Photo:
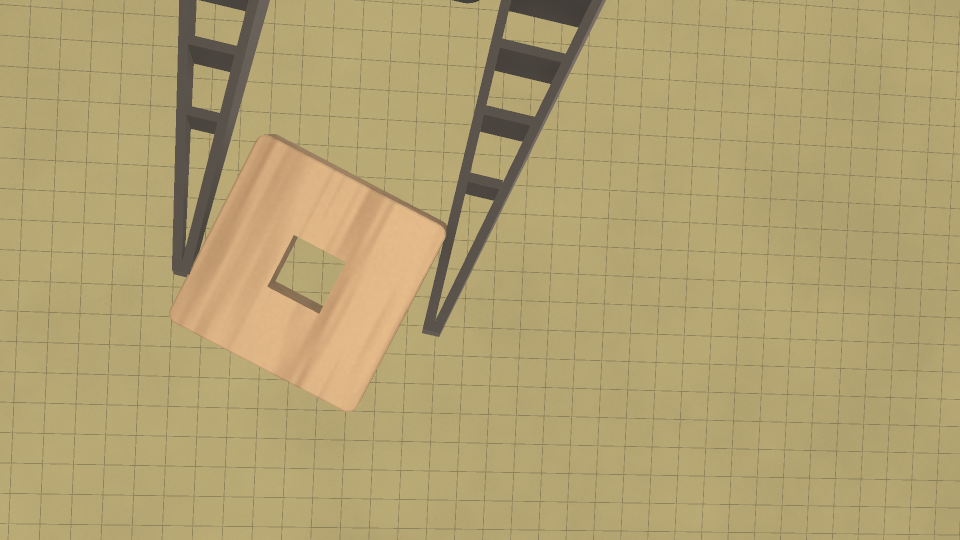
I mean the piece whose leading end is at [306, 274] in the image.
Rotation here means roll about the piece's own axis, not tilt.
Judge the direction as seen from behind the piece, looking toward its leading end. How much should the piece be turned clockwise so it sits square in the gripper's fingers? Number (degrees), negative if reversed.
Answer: +14
